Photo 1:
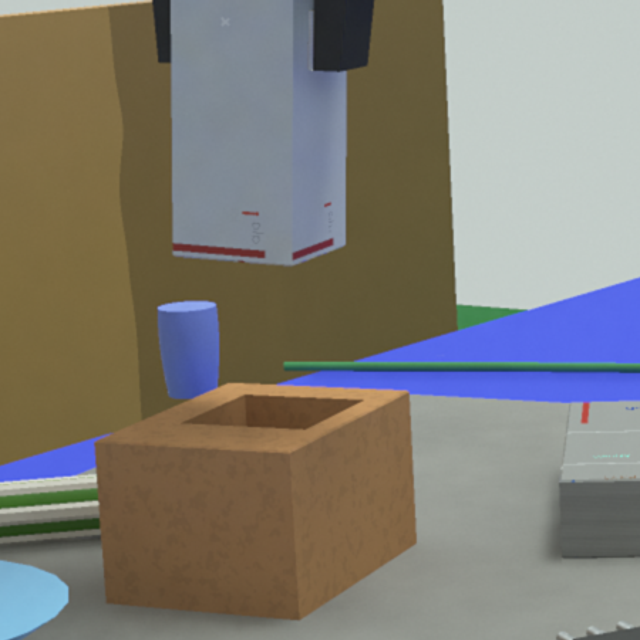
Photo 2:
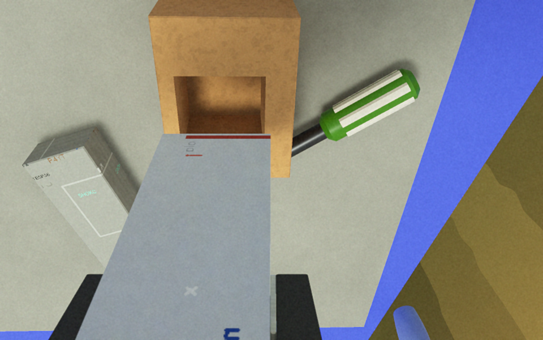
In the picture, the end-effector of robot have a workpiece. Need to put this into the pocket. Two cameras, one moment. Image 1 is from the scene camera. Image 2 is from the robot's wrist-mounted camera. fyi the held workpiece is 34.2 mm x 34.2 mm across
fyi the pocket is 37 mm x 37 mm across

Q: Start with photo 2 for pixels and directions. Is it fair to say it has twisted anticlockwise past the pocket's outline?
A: Yes
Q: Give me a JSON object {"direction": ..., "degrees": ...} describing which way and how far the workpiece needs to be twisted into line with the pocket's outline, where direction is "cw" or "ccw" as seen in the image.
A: {"direction": "cw", "degrees": 2}
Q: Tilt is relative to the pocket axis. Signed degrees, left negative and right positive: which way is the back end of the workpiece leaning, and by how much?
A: -4°
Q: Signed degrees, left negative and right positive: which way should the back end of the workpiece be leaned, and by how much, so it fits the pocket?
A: +4°
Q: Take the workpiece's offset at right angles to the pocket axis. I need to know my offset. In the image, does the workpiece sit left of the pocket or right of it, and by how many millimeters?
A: Right of it, 1.0 mm
